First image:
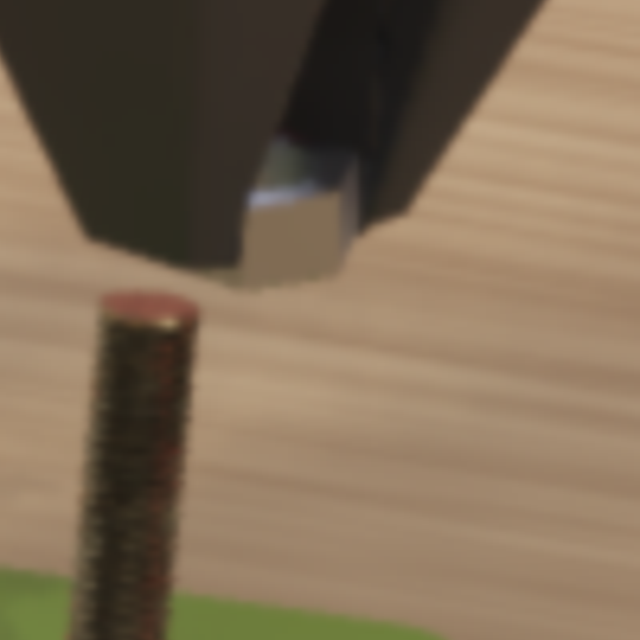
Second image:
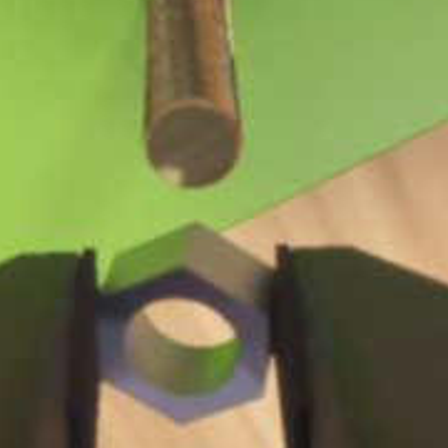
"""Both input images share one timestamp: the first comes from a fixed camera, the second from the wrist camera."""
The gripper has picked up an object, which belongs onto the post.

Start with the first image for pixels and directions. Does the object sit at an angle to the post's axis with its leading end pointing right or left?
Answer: Right
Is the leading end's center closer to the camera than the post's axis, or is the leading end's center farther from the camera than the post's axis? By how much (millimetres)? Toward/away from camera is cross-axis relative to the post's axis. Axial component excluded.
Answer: 6.2 mm closer
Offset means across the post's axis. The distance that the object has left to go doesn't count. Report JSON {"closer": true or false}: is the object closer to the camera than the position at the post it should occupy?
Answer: {"closer": true}
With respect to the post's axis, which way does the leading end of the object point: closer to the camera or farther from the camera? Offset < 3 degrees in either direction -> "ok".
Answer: Farther
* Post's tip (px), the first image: (149, 304)
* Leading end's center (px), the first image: (262, 252)
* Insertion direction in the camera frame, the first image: [-0.13, 0.97, 0.21]
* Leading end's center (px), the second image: (196, 300)
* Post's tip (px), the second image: (192, 147)
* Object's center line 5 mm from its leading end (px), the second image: (185, 335)
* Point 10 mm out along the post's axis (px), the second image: (195, 209)
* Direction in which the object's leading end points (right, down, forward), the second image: [0.18, -0.59, 0.79]
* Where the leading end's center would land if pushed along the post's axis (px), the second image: (194, 256)
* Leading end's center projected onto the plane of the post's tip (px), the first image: (253, 338)
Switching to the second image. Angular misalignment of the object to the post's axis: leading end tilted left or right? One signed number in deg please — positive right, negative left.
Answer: 10
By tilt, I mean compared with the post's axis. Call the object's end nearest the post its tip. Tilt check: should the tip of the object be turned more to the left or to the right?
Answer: left
